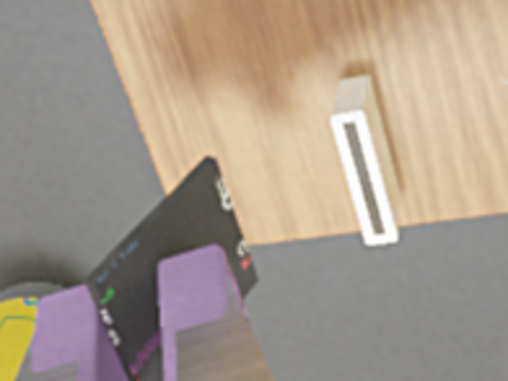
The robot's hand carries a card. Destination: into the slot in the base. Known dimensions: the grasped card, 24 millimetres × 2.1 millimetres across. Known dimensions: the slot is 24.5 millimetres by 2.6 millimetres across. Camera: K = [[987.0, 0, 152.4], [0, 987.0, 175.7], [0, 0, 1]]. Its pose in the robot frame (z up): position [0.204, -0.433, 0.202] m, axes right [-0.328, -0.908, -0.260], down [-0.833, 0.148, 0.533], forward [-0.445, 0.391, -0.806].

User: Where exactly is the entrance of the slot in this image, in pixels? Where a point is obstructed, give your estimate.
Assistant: (364, 180)

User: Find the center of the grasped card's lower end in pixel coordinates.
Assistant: (233, 219)

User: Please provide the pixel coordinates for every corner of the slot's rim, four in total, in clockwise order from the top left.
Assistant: (340, 122), (355, 120), (387, 234), (373, 236)

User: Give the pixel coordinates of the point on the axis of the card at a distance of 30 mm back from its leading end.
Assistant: (126, 340)

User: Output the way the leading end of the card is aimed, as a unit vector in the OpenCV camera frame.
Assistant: [0.55, -0.54, 0.63]

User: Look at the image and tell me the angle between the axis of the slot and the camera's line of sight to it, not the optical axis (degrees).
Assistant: 33°

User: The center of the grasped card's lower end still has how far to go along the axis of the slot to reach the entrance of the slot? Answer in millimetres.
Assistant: 24.2 mm

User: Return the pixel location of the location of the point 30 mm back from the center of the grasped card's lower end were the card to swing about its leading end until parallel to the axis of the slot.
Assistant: (190, 344)

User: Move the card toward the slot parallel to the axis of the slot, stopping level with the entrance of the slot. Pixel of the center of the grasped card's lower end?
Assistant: (259, 142)

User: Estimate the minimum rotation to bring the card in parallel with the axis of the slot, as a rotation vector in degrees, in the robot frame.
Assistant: [20, -1, 0]

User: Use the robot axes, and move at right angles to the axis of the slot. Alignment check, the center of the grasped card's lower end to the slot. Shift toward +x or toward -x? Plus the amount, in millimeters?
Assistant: -x, 11.0 mm

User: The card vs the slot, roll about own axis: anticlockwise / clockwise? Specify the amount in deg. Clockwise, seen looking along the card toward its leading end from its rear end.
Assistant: 0°

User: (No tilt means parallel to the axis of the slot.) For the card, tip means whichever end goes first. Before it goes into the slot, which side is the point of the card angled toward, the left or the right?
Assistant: It's angled toward the right.

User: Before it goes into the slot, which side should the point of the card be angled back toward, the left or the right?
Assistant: It should be angled back toward the left.

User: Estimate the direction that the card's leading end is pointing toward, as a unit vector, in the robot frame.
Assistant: [-0.01, -0.33, -0.94]

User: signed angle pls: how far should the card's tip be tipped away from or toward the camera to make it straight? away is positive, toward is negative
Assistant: +8°

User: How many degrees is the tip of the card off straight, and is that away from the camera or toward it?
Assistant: 8°, toward the camera

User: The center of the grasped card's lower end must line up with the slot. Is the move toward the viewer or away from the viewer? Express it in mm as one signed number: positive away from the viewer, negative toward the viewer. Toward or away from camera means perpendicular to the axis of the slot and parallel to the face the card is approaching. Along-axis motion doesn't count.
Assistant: 2.5
